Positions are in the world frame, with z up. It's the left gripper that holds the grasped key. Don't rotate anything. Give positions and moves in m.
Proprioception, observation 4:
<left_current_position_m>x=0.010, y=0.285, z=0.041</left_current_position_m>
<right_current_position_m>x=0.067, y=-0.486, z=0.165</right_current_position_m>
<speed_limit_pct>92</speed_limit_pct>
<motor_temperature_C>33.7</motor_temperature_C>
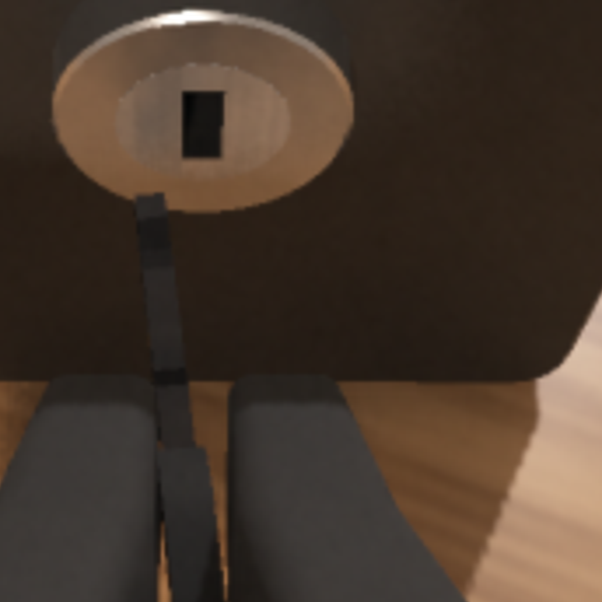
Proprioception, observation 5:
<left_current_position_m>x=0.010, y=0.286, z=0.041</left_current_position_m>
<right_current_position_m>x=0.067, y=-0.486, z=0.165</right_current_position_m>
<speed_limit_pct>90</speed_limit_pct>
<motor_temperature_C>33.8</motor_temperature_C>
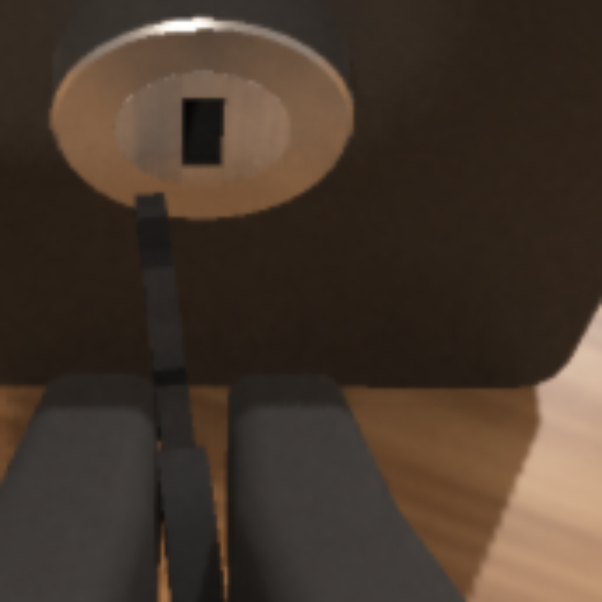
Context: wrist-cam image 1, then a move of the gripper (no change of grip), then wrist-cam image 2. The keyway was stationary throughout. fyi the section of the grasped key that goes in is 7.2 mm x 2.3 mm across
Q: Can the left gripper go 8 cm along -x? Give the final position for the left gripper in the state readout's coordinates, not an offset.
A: x=-0.070, y=0.286, z=0.041
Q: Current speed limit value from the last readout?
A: 90%
